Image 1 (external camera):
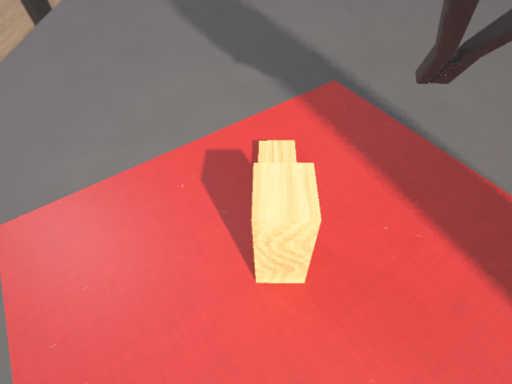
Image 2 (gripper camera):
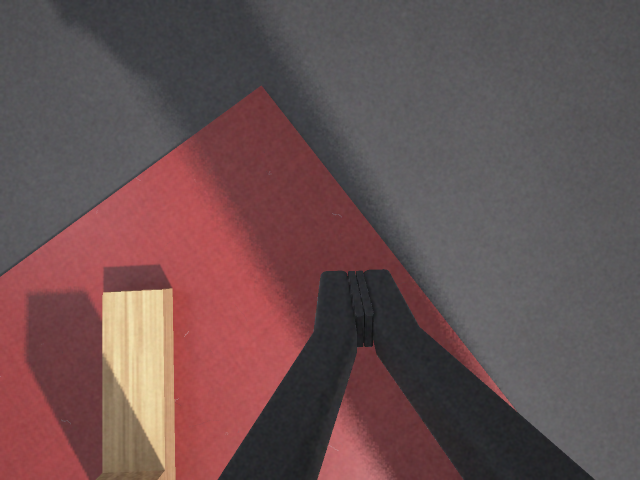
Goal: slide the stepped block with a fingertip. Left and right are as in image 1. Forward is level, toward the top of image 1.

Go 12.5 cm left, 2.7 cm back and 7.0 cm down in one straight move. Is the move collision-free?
No.
